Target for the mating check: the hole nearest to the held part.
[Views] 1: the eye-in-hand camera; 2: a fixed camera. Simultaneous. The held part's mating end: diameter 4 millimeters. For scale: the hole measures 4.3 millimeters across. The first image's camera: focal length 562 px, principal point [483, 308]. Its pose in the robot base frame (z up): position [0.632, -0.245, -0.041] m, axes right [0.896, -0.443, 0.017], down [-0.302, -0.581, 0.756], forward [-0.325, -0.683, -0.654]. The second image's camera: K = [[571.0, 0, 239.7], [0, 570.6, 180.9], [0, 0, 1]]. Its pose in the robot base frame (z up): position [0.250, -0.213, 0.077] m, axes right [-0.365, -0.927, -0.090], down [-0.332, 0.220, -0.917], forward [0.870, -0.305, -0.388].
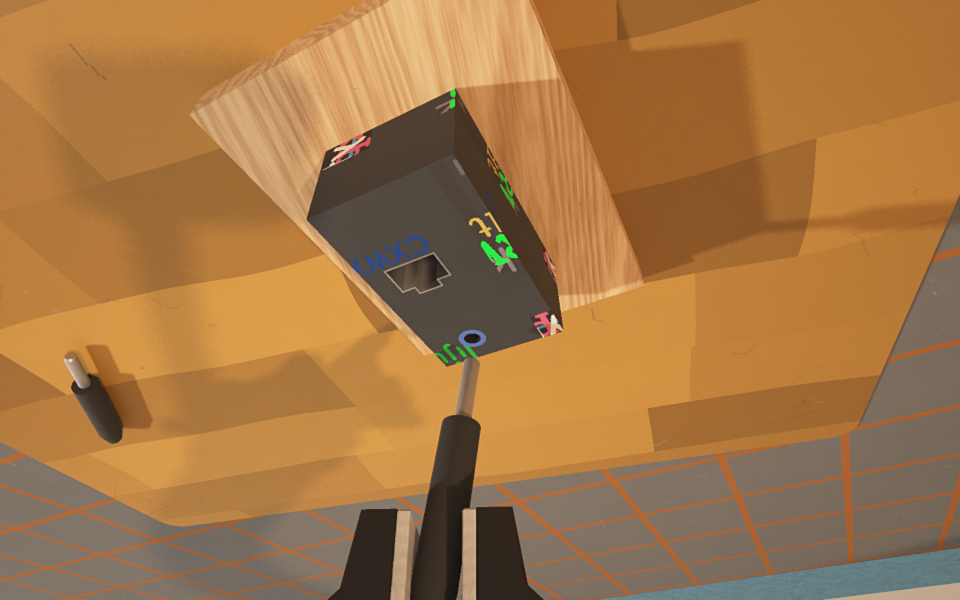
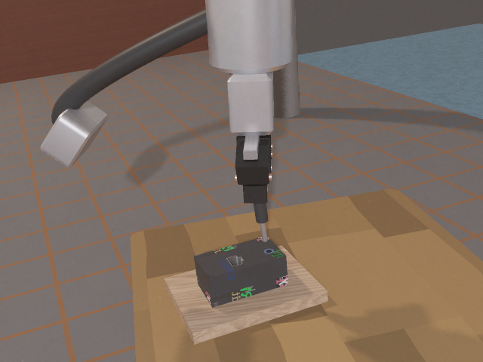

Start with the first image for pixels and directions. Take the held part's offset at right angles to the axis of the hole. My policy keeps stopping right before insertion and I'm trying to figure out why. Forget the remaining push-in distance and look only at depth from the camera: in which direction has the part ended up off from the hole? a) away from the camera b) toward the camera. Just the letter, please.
b
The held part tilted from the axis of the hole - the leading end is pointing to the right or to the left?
right
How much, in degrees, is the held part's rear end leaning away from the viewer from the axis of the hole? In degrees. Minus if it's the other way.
-2
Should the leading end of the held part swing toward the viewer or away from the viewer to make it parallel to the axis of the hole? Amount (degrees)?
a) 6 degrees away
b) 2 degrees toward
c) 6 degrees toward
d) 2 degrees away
b
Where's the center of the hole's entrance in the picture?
[472, 338]
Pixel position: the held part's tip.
[472, 360]
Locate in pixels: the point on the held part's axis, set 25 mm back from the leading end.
[456, 454]
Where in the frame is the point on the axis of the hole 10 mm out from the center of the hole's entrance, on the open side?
[472, 371]
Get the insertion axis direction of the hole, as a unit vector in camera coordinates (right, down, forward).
[-0.02, -0.76, 0.65]
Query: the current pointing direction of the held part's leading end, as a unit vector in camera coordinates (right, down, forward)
[0.12, -0.73, 0.68]
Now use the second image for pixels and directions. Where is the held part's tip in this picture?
[265, 240]
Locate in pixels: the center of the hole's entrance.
[268, 251]
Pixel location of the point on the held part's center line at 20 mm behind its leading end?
[261, 217]
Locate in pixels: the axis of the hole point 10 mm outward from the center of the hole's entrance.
[267, 238]
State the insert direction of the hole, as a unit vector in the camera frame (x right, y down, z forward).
[0.09, 0.92, 0.39]
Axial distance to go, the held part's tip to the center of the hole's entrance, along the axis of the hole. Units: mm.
9 mm
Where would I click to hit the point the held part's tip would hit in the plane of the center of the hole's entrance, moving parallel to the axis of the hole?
[265, 251]
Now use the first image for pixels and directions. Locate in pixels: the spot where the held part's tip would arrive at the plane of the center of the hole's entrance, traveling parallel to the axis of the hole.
[472, 333]
